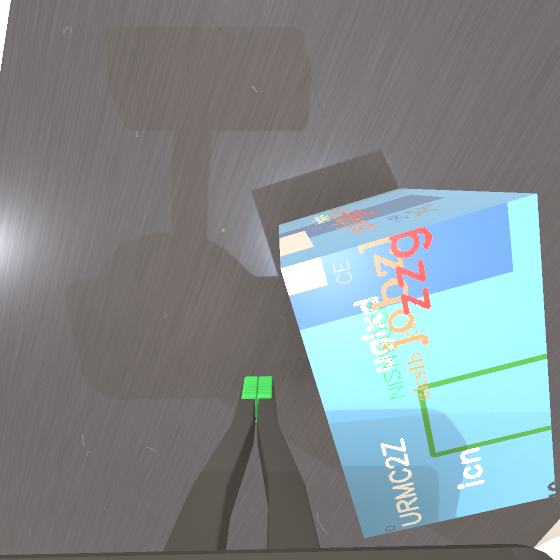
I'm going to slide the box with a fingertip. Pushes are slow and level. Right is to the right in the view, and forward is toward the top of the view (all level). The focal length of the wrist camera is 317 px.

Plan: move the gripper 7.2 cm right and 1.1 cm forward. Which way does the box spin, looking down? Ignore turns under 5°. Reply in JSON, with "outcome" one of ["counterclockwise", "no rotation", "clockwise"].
{"outcome": "counterclockwise"}
